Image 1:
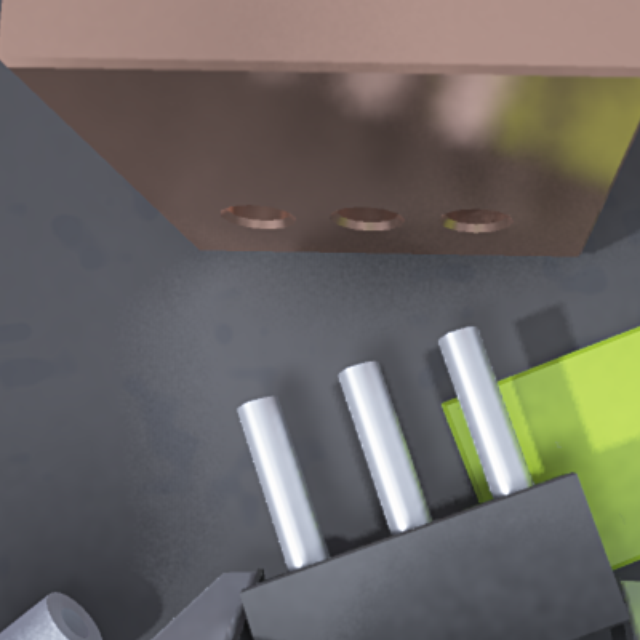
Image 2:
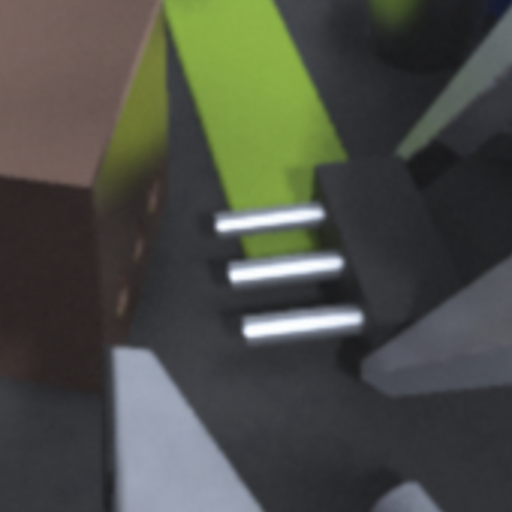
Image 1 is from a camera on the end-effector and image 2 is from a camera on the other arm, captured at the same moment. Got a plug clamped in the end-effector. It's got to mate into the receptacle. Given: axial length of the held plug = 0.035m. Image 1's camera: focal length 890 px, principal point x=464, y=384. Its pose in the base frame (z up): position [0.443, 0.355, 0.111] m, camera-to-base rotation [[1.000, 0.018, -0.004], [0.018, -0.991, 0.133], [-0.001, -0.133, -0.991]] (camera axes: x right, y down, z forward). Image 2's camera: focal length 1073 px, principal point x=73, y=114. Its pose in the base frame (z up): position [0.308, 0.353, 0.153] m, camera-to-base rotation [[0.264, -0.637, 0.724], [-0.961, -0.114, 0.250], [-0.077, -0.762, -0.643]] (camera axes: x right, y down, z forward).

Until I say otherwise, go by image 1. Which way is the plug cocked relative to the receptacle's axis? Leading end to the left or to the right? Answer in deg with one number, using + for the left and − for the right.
+20
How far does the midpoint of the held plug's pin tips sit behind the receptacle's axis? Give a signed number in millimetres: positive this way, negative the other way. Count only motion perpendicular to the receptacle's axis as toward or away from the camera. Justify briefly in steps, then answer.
Image 1: leading end at x=358, y=368, receptacle at x=367, y=219
Image 2: leading end at x=229, y=276, receptacle at x=139, y=238
Let g be the gap along the axis, d the offset away from image 1's camera, and s the offset to the right in image 1
s ≈ -0.4 mm
In image 1 it looks 16.7 mm out along the axis: 0.95 g + 0.31 d = 16.7
In image 2 it looks 4.2 mm across the axis (down is positive): 0.76 d - 0.65 s = 4.2
Solving: g = 15.9 mm, d = 5.2 mm
Answer: +5.2
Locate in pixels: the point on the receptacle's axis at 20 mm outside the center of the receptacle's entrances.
x=361, y=399
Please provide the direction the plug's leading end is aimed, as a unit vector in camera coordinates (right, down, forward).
[-0.33, -0.94, 0.12]
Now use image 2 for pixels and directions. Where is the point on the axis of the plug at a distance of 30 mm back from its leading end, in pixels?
x=401, y=256
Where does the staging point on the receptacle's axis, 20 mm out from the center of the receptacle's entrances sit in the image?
x=255, y=255
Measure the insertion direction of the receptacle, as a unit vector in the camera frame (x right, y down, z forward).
[-0.96, -0.11, 0.25]
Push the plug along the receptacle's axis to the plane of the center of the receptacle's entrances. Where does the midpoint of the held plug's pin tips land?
x=138, y=263
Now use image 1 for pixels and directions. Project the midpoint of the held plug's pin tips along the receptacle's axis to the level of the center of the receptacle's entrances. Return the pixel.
x=362, y=233
